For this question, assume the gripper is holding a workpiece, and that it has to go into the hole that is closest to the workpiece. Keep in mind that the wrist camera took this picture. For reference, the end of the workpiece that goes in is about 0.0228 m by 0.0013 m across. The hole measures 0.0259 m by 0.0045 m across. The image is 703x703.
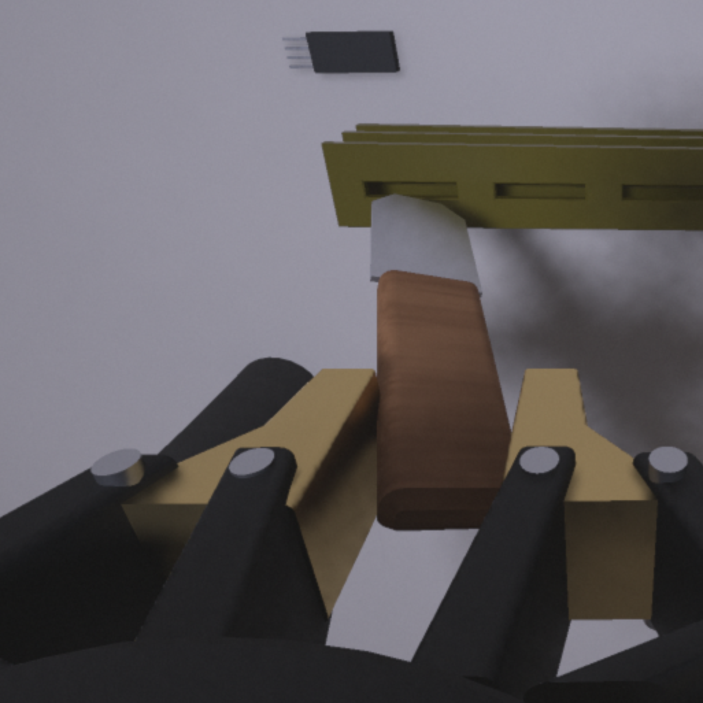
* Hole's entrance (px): (410, 190)
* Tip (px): (418, 200)
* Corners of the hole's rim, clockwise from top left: (363, 182), (455, 183), (457, 198), (365, 197)
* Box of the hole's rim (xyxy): [363, 182, 457, 198]
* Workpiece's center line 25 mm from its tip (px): (423, 245)
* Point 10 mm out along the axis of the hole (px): (400, 201)
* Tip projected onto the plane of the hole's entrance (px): (431, 185)
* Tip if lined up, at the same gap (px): (395, 205)

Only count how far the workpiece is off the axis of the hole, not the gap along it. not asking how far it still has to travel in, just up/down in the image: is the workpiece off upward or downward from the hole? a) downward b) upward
b

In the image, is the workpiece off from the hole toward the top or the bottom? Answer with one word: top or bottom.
top

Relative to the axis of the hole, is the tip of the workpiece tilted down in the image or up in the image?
Up

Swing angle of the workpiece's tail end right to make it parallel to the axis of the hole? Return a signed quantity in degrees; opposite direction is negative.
-17

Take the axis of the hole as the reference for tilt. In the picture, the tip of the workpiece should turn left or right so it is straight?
right

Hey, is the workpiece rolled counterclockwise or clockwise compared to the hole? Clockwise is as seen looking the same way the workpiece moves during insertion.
Clockwise

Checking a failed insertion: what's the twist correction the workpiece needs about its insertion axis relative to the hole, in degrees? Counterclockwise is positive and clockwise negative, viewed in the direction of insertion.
20°

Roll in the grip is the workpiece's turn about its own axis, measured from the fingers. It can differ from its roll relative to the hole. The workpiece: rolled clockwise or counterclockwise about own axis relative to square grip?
Clockwise
